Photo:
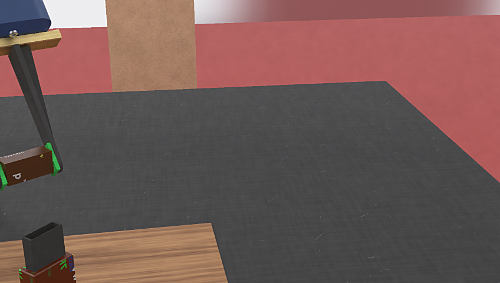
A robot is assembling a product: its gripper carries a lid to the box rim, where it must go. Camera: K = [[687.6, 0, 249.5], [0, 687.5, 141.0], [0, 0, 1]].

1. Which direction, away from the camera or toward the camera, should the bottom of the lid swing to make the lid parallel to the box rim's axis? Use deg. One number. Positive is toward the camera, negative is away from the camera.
0

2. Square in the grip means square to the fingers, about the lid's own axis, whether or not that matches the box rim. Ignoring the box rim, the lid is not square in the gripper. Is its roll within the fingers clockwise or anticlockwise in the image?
Anticlockwise

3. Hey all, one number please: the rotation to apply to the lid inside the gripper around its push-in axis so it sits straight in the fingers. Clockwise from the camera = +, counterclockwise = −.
3°

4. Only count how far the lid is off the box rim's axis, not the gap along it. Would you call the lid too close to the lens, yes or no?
Yes

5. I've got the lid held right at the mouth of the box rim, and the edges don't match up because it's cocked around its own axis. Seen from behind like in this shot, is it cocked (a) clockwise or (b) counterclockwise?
a
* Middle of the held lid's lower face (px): [27, 176]
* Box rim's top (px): [42, 230]
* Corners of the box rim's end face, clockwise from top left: [21, 237], [53, 221], [62, 224], [30, 240]
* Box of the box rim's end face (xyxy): [21, 221, 62, 240]
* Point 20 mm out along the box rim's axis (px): [38, 200]
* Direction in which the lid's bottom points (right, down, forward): [0.00, 0.93, 0.36]
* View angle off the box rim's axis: 63°
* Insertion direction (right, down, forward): [0.00, 0.93, 0.36]
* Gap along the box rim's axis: 43 mm
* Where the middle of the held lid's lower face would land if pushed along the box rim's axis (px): [36, 245]
